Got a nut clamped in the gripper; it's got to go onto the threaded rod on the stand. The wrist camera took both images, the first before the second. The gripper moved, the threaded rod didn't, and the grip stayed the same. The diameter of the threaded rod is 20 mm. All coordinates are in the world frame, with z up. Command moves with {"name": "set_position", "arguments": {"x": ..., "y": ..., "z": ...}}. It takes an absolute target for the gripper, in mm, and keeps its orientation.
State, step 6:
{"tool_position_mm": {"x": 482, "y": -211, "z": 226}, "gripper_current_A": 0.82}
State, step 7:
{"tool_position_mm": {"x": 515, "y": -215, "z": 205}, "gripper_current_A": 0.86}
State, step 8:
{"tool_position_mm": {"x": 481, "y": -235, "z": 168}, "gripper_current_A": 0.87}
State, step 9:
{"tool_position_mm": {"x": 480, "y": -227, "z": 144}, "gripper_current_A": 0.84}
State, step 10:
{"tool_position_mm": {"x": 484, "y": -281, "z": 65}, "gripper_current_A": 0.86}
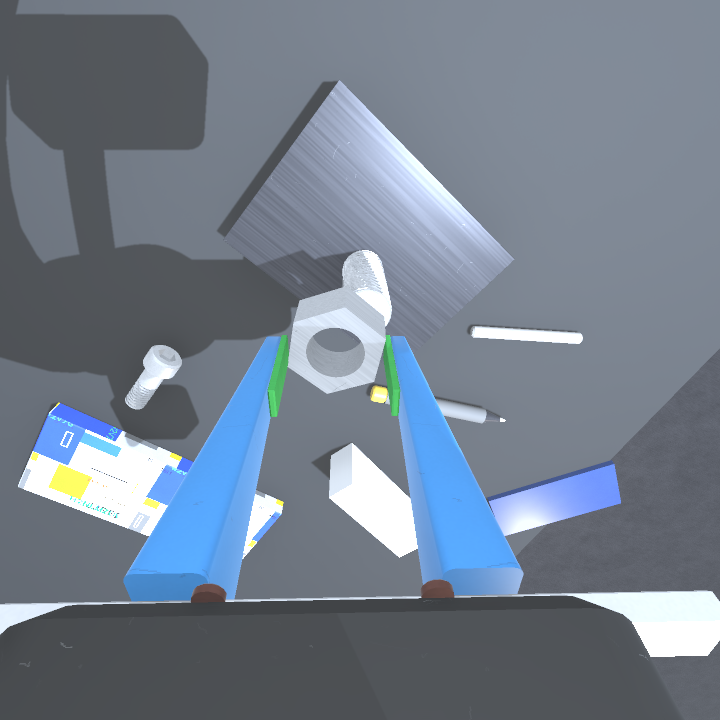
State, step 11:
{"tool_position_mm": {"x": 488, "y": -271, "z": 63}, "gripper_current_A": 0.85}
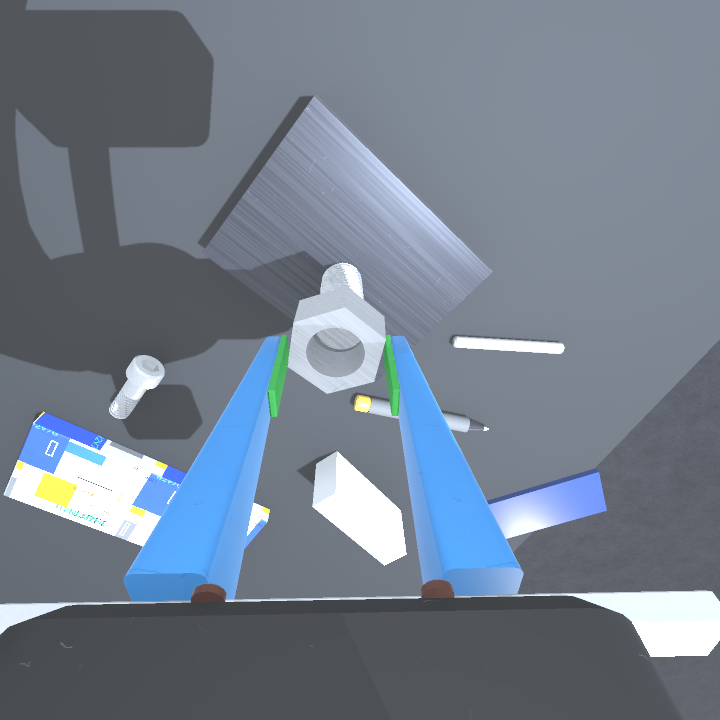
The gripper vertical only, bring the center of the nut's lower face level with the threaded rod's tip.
{"name": "set_position", "arguments": {"x": 488, "y": -271, "z": 61}}

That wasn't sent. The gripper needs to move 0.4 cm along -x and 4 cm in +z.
{"name": "set_position", "arguments": {"x": 484, "y": -271, "z": 103}}
